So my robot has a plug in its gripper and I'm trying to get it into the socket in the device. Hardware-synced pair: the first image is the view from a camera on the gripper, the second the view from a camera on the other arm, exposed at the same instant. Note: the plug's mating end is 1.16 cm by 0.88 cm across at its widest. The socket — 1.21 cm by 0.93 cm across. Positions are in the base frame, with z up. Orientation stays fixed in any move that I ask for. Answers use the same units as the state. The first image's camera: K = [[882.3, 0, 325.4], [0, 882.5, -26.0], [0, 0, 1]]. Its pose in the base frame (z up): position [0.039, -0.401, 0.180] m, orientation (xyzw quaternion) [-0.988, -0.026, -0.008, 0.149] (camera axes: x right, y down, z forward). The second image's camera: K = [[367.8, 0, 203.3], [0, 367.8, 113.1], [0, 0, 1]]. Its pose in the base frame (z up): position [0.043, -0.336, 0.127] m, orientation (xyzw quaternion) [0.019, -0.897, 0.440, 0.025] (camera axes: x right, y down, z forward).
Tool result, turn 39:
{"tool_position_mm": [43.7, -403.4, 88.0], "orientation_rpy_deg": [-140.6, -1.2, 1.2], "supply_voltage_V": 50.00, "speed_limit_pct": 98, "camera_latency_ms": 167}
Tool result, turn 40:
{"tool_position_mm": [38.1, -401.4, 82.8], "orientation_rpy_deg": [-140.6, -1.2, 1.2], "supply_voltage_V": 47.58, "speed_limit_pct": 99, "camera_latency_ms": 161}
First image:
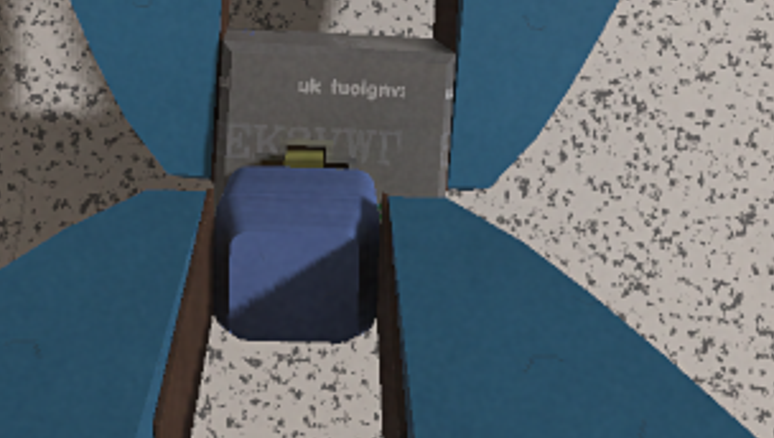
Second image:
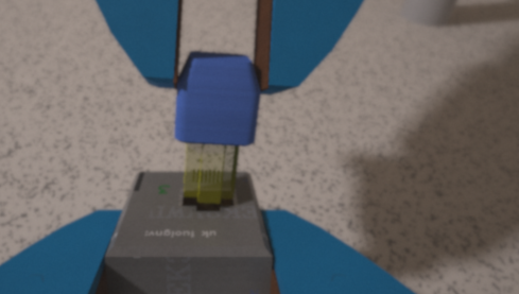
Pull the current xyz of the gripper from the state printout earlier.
[38.1, -401.4, 82.8]
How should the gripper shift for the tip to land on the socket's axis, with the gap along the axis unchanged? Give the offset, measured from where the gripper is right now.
[0.0, 0.1, 0.0]
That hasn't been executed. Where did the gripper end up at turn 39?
[43.7, -403.4, 88.0]
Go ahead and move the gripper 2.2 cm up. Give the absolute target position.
[38.1, -401.4, 104.8]
